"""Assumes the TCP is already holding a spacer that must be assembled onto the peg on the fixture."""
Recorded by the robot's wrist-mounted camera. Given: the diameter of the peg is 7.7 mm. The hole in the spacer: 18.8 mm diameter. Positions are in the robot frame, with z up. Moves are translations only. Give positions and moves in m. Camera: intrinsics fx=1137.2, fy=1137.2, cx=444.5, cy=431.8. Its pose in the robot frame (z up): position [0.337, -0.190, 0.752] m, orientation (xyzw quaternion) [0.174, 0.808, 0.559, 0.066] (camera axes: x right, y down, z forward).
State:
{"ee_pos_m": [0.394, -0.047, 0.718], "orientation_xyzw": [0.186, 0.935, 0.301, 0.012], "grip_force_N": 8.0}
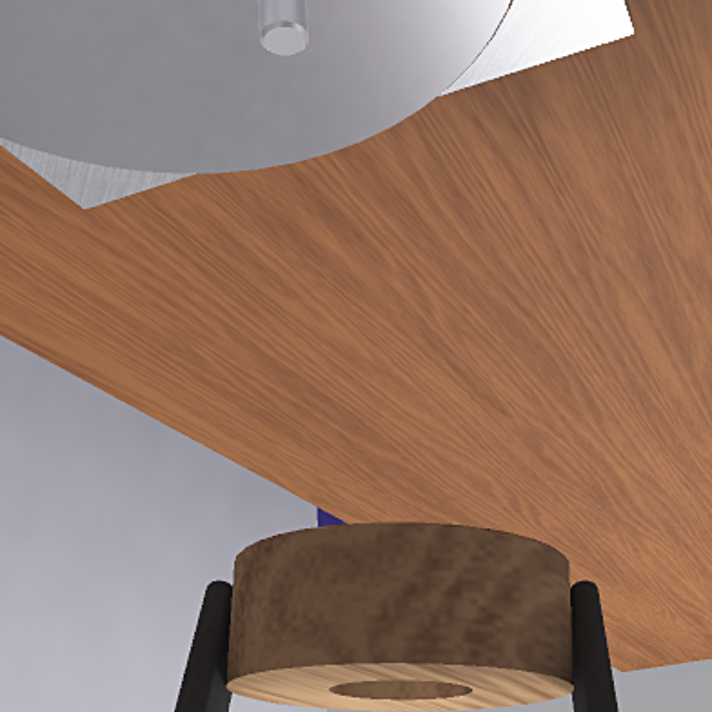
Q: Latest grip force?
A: 8.0 N
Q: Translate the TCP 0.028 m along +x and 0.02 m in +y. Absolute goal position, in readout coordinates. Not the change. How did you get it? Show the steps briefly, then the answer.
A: Now at [0.394, -0.047, 0.718]
Move by [0.028, 0.020, 0.000]
x: 0.394 + 0.028 = 0.422
y: -0.047 + 0.020 = -0.027
z: 0.718 + 0.000 = 0.718
Answer: [0.422, -0.027, 0.718]
